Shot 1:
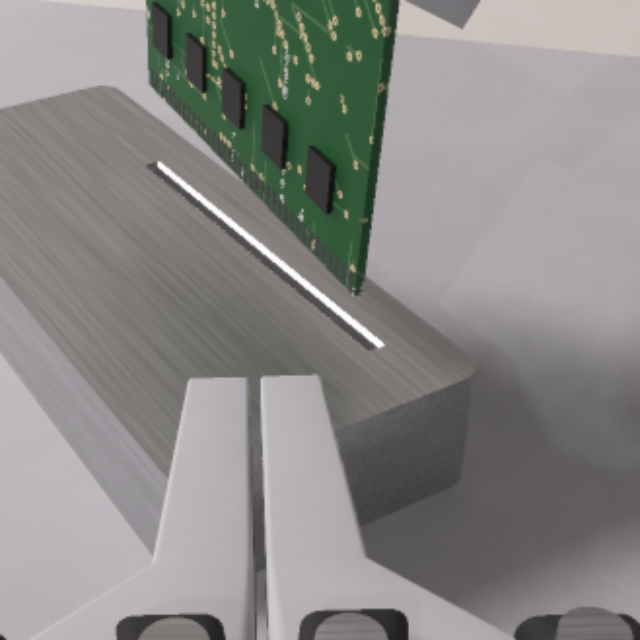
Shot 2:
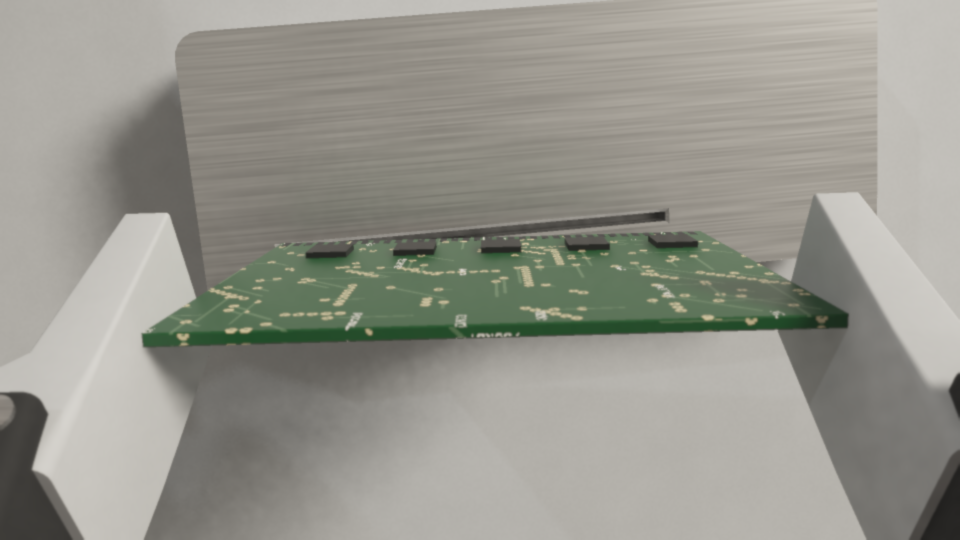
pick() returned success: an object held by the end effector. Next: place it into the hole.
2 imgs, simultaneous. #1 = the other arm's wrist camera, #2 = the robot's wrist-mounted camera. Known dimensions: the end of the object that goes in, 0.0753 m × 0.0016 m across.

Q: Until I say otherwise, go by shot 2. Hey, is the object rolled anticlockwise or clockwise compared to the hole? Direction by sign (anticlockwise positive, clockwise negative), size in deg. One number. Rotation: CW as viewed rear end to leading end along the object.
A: -3
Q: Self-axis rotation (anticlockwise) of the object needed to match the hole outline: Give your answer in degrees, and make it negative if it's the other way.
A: +3
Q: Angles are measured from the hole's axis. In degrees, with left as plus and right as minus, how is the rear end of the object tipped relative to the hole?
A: +5°
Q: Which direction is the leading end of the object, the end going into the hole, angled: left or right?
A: right
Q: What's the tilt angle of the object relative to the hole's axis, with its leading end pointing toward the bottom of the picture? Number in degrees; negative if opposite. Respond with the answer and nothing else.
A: -1
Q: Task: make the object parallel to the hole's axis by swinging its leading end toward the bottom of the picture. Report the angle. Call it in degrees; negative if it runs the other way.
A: +1
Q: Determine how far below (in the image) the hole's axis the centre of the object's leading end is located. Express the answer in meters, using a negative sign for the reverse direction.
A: -0.0002
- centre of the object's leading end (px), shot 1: (242, 177)
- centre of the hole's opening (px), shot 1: (249, 243)
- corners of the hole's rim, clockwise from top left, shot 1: (151, 168), (160, 165), (374, 340), (364, 343)
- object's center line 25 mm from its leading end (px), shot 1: (247, 33)
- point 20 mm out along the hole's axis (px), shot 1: (247, 135)
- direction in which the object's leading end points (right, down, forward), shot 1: [-0.03, 0.71, 0.70]
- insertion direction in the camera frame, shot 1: [0.02, 0.76, 0.65]
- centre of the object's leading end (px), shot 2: (490, 241)
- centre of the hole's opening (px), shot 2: (475, 233)
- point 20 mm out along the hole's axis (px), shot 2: (484, 248)
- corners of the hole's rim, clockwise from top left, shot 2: (285, 246), (659, 212), (660, 221), (286, 256)
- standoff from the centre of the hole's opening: 0.0119 m
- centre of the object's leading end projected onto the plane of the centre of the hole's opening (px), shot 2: (484, 233)
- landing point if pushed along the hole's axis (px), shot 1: (244, 239)
